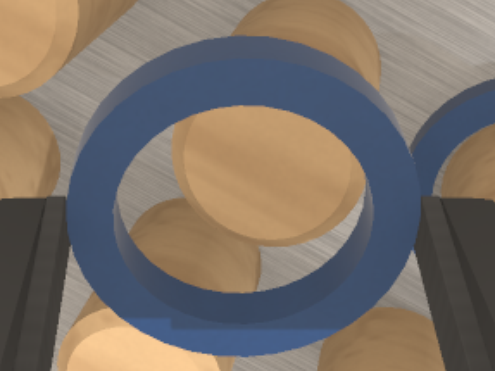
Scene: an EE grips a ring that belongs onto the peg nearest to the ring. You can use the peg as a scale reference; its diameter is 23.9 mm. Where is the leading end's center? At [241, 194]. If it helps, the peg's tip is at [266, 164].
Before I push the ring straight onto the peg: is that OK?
No. Tilt the ring's tail end 13° left and 4° toward the camera, pivoting on its leading end. Shift the ring 0.0014 m right. Then slide it straight on.
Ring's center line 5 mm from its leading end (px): [242, 219]
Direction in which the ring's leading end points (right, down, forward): [0.00, -0.58, 0.82]
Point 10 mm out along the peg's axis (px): [252, 198]
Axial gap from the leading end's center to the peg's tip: 0.0107 m
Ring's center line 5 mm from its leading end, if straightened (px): [233, 213]
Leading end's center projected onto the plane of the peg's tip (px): [255, 158]
